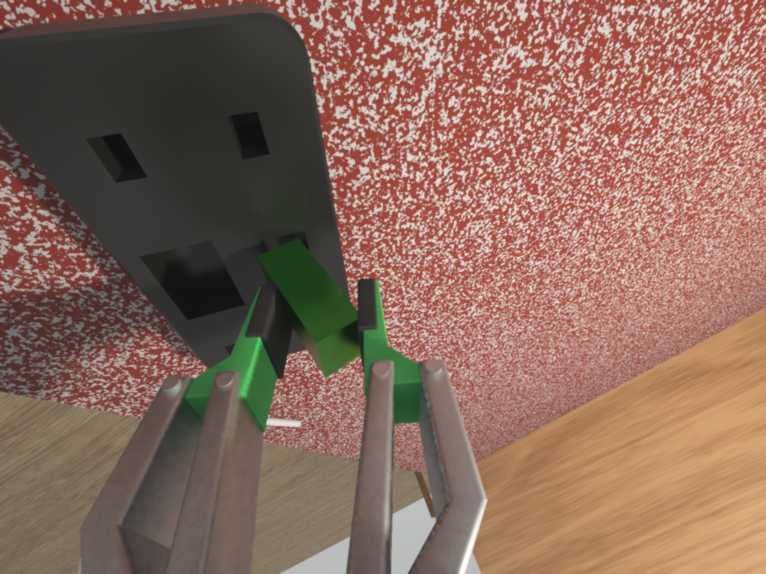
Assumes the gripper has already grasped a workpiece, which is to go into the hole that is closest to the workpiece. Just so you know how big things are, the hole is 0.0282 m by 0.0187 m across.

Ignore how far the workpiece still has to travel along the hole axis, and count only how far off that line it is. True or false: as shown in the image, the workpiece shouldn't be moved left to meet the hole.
True

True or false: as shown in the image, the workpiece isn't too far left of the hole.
False

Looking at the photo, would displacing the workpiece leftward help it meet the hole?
No

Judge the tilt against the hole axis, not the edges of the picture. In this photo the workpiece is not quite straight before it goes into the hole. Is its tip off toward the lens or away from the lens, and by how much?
Toward the lens, 5°

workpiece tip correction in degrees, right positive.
18

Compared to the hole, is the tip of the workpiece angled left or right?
Left.
